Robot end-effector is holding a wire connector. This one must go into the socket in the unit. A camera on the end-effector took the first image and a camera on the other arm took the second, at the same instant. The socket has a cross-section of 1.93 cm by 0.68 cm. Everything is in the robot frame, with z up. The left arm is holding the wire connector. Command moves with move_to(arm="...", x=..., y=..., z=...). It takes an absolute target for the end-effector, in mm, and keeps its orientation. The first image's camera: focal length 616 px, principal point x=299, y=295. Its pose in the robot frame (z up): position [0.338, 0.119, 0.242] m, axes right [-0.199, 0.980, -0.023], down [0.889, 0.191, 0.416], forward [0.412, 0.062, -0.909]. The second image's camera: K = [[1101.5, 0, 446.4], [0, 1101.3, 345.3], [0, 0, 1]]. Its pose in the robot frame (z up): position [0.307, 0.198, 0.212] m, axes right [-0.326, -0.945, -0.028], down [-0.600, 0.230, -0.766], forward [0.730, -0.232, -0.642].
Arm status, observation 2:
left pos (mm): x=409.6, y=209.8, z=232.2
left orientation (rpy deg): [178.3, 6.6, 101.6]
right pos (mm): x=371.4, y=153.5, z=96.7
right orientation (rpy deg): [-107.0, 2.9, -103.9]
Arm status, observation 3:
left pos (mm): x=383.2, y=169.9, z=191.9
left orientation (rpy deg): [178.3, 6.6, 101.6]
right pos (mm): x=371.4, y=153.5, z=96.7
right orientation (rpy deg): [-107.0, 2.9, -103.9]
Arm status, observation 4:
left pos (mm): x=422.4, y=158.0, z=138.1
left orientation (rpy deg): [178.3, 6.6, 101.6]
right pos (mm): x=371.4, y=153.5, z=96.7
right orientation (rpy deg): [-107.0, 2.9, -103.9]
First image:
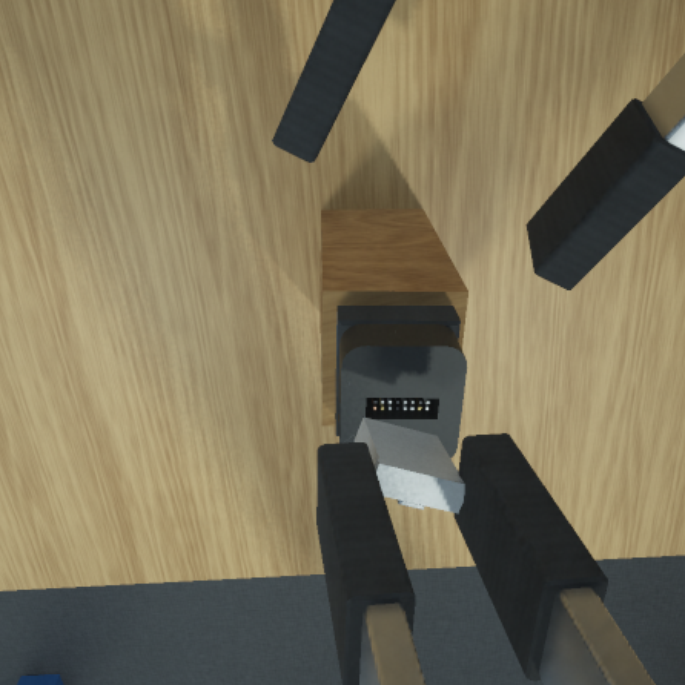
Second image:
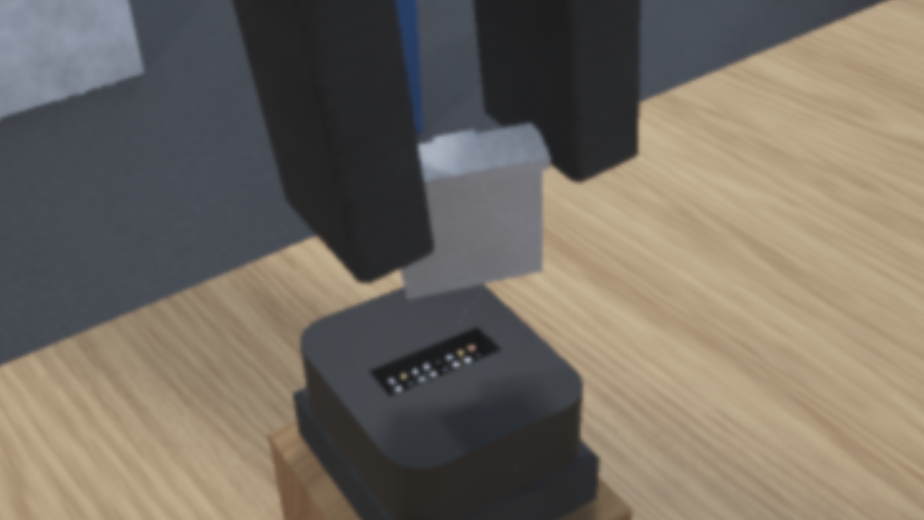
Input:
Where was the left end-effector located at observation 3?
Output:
x=383.2, y=169.9, z=191.9

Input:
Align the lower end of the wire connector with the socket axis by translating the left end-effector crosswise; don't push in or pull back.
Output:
move_to(arm="left", x=425.4, y=162.7, z=138.1)
